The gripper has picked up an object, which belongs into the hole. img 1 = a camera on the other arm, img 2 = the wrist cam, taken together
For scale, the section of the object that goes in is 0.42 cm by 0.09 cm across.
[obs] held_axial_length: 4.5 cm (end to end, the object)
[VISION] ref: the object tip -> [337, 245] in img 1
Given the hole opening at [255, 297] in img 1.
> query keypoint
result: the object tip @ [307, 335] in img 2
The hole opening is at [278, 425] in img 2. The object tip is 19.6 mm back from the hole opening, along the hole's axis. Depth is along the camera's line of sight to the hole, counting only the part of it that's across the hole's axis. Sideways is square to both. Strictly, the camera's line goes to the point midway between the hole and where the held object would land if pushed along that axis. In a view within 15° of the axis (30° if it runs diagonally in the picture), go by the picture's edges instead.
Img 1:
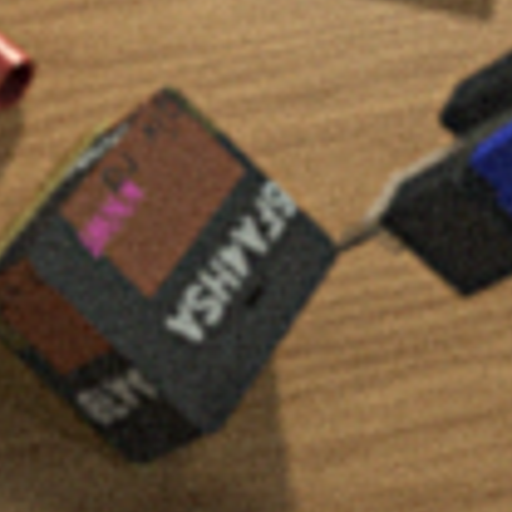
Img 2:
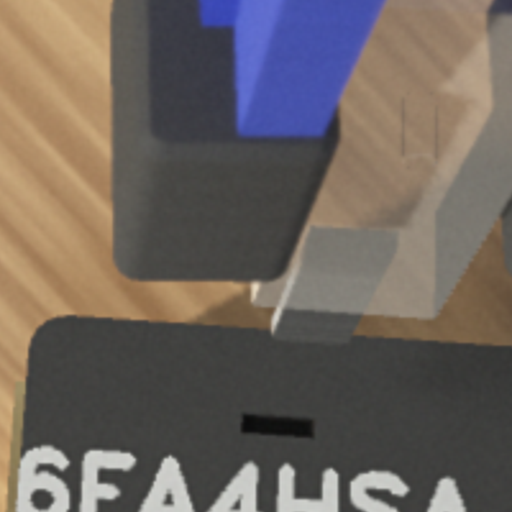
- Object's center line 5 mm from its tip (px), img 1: [359, 233]
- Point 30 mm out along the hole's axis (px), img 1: [385, 226]
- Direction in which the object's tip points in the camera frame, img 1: [-0.42, 0.39, 0.82]
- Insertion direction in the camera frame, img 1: [-0.42, 0.40, 0.82]
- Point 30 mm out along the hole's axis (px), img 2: [351, 261]
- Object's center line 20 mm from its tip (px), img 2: [371, 199]
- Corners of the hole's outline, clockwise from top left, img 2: [243, 413], [313, 418], [313, 436], [242, 431]
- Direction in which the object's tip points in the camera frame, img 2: [0.03, 0.34, 0.94]
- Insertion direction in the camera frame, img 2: [0.05, 0.34, 0.94]
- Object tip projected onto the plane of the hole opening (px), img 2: [265, 433]
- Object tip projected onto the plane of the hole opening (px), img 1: [254, 290]
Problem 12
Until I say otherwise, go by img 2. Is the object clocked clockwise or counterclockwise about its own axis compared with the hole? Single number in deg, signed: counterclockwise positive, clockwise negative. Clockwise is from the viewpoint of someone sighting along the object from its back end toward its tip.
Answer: 0.0
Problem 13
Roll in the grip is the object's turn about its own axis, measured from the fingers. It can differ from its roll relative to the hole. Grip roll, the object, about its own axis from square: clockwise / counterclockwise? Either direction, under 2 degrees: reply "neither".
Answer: Clockwise
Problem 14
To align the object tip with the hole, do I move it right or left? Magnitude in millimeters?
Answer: 0.5 mm right
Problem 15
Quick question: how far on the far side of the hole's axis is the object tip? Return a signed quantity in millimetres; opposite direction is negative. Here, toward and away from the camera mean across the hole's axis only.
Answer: -0.8
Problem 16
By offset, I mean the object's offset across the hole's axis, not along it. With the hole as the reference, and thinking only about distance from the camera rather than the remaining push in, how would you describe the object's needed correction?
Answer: Further from the camera
